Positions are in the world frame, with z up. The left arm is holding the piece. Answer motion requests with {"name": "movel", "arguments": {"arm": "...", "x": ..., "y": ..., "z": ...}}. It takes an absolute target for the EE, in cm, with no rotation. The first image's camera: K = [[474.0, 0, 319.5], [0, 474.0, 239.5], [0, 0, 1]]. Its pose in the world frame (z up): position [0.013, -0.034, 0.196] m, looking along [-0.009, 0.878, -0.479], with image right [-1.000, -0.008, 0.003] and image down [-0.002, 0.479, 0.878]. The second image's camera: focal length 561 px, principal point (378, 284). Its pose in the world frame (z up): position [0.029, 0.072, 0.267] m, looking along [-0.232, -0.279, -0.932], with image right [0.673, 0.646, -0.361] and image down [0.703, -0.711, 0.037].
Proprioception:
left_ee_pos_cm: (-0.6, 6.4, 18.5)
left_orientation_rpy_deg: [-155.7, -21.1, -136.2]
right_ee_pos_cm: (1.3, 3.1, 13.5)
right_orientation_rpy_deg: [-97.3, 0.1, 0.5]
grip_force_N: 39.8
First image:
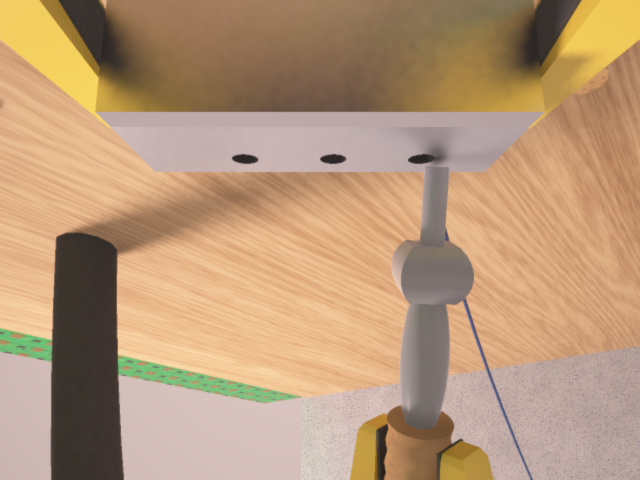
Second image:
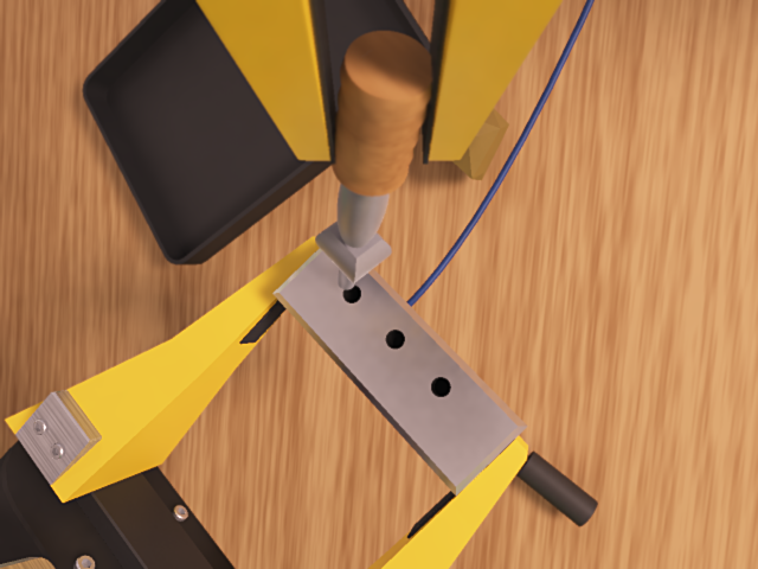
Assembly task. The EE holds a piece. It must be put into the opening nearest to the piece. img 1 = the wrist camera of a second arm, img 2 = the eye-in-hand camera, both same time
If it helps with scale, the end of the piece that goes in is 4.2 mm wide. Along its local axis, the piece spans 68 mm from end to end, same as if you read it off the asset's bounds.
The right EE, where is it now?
(1.3, 3.1, 13.5)
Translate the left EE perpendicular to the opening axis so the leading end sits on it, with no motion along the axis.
{"name": "movel", "arguments": {"arm": "left", "x": -0.3, "y": 6.3, "z": 18.5}}
